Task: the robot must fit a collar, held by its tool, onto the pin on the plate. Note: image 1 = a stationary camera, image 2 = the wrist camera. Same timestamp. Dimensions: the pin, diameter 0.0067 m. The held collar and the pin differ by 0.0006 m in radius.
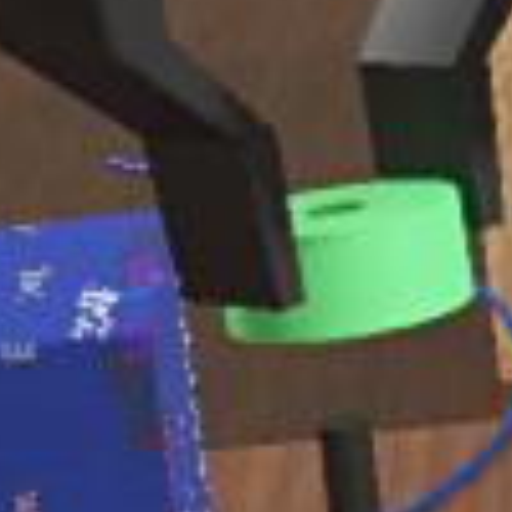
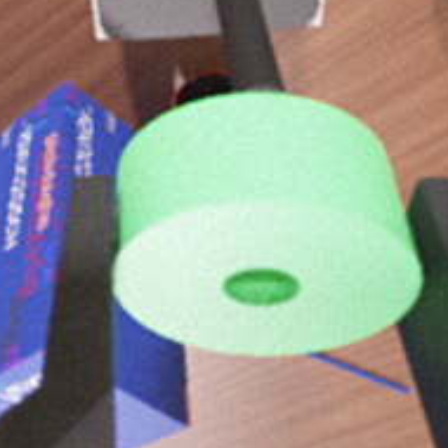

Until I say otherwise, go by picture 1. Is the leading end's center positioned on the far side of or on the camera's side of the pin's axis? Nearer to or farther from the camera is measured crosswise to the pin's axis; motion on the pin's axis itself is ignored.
far side
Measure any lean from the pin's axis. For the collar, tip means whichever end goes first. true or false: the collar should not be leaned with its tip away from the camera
false
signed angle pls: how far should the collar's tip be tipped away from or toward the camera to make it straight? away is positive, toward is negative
+6°
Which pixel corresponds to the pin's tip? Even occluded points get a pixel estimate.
(343, 421)
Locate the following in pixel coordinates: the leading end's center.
(352, 312)
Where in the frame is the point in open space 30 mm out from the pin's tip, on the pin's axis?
(314, 192)
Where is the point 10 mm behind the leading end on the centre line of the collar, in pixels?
(339, 235)
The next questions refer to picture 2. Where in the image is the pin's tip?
(262, 105)
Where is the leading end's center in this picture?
(248, 181)
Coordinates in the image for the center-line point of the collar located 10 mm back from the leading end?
(257, 258)
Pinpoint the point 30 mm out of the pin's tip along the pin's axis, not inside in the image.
(311, 312)
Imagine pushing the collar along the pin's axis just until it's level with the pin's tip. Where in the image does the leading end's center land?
(233, 104)
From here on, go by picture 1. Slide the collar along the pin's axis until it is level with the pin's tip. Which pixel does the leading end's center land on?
(364, 412)
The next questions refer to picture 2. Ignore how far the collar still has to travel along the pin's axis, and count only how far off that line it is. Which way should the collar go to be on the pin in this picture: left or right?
right
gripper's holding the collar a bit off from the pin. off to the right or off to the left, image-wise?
to the left
